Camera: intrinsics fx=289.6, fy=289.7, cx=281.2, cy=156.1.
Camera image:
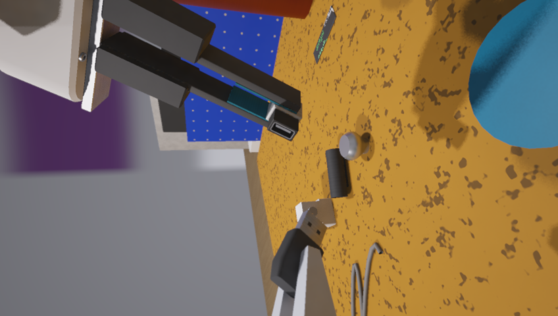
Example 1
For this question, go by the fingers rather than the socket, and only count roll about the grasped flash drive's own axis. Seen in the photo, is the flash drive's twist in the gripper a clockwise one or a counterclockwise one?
It's a clockwise twist.

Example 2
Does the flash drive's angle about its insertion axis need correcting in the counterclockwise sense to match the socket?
Yes.

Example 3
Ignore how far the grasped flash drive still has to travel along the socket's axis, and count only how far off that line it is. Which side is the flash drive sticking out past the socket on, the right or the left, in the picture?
right

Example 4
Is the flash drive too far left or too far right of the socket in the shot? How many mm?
Right, 17.5 mm

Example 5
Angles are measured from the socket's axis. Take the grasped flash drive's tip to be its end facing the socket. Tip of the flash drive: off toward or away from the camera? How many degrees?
Toward, 2°

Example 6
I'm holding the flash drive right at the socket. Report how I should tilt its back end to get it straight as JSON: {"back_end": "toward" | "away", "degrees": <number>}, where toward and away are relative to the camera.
{"back_end": "toward", "degrees": 2}

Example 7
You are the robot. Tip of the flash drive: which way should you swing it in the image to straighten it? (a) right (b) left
b

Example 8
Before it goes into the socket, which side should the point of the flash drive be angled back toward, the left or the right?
It should be angled back toward the left.

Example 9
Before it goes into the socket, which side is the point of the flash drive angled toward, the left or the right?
It's angled toward the right.

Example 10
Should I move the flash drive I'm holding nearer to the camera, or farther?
I should move it nearer.

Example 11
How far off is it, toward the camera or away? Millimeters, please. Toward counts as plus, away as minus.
-9.1 mm
